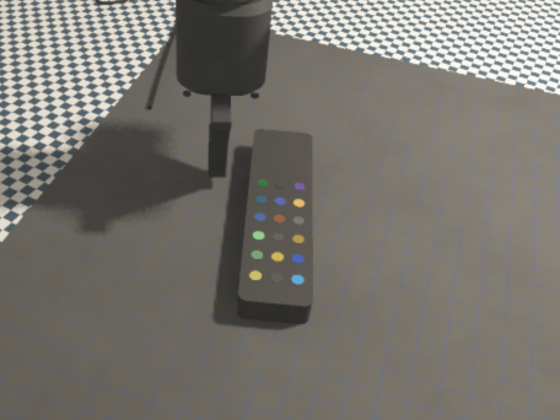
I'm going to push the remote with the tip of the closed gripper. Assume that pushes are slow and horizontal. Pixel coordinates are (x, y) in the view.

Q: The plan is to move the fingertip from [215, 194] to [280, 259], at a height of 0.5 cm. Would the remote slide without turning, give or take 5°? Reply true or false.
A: false
